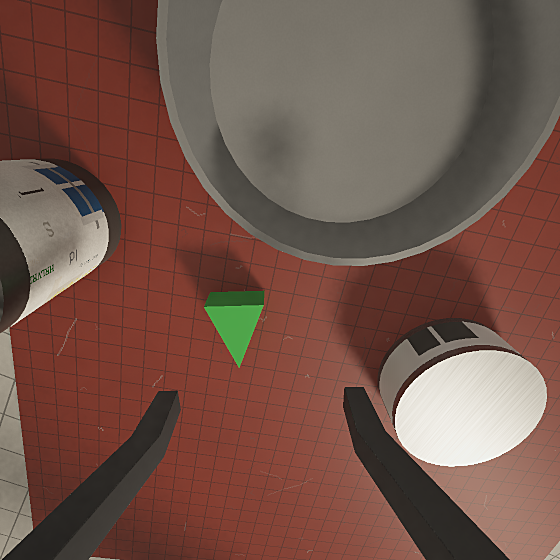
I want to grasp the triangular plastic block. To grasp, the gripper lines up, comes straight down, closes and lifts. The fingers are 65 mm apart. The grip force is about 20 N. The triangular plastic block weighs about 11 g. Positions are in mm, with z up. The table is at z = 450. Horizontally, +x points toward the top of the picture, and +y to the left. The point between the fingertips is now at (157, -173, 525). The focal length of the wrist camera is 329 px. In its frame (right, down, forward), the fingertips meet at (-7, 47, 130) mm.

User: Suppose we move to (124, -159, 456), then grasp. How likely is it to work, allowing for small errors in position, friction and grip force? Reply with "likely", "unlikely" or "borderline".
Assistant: borderline
